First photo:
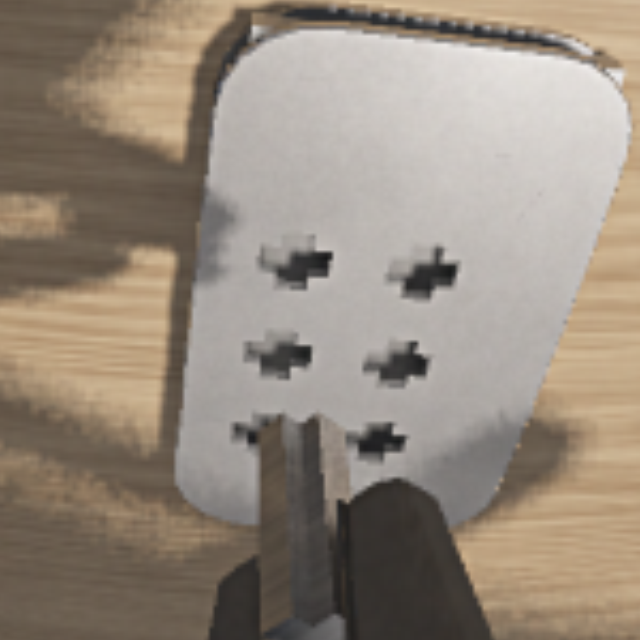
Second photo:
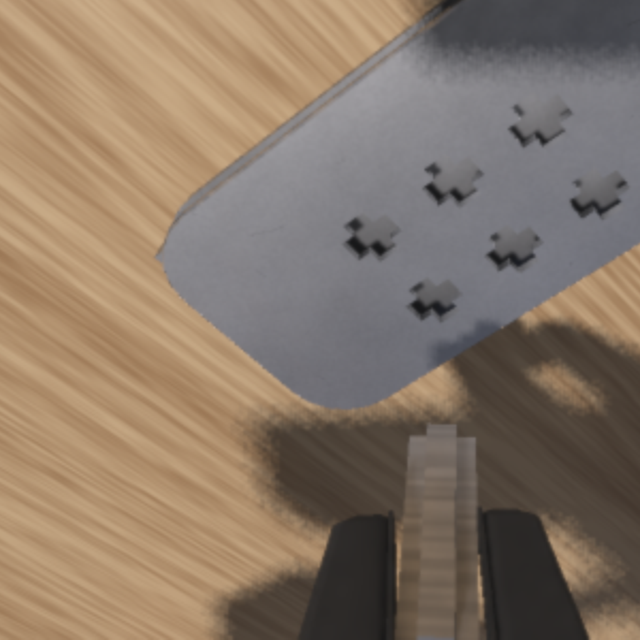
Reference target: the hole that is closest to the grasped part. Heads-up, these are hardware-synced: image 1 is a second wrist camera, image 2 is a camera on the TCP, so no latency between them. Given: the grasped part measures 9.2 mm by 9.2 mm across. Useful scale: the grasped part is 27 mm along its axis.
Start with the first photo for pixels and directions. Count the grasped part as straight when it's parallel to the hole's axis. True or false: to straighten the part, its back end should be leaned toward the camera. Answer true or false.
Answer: false
